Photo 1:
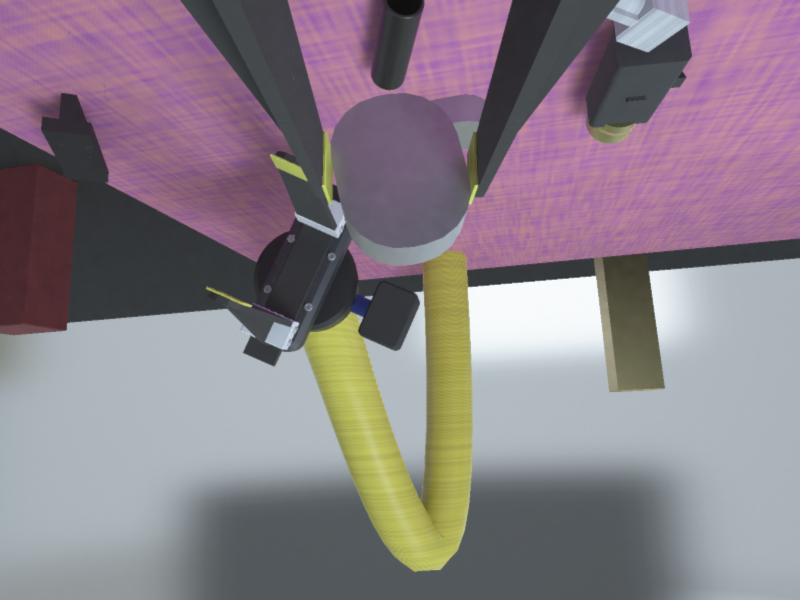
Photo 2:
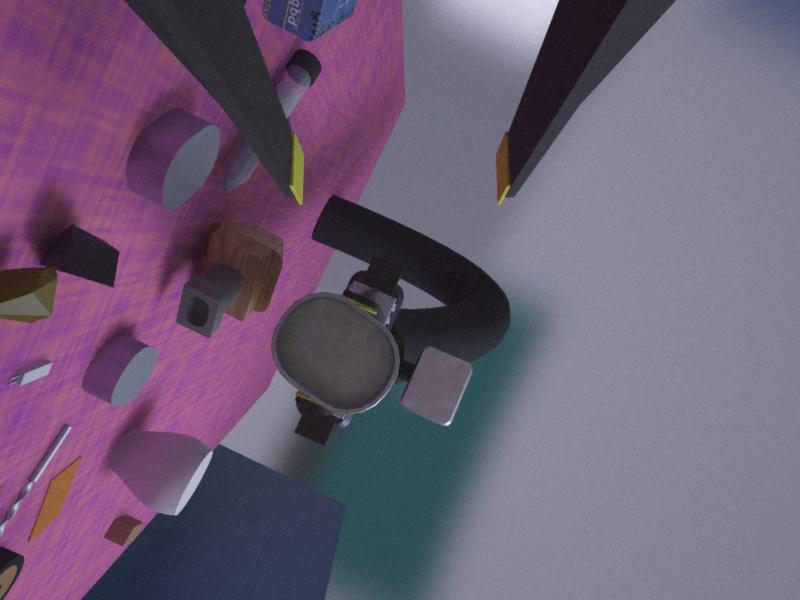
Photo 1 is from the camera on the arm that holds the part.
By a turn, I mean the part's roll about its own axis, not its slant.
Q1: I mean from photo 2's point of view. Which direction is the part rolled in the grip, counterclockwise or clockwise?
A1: Clockwise
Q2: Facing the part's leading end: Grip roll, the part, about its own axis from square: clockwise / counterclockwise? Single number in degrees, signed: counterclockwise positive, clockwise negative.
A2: -13
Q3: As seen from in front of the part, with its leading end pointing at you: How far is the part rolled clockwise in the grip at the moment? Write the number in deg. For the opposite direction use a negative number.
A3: 13
